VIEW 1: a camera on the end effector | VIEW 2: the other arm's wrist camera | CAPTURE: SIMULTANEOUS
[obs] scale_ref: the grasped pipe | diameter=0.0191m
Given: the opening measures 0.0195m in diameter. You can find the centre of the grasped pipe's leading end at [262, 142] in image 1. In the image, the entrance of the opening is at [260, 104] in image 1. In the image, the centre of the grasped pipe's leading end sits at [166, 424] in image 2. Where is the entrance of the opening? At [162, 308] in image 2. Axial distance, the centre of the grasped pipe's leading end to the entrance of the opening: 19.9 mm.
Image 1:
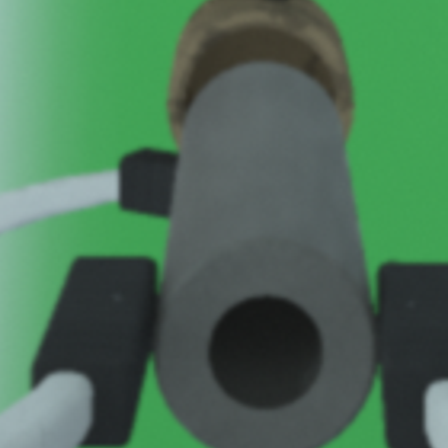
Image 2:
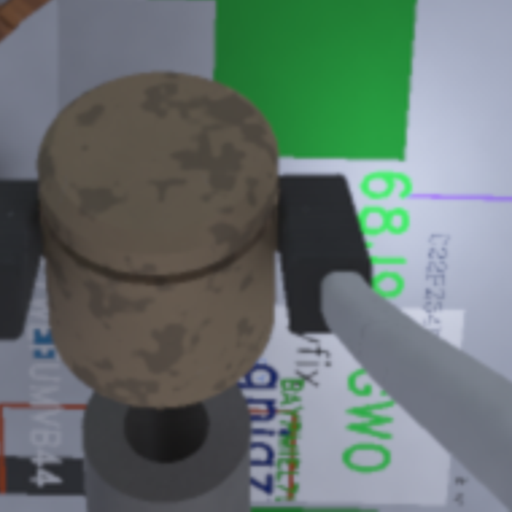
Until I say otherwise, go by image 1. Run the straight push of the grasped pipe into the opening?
Yes. It's lined up and straight, so push it straight in.
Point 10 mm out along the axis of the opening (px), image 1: [261, 123]
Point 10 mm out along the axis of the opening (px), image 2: [163, 369]
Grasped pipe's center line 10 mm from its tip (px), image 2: [168, 479]
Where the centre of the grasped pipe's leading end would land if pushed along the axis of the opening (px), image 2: [163, 307]
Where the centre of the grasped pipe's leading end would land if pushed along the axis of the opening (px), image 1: [262, 103]

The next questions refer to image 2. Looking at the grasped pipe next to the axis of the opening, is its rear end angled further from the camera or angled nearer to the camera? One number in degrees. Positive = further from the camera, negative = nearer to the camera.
0
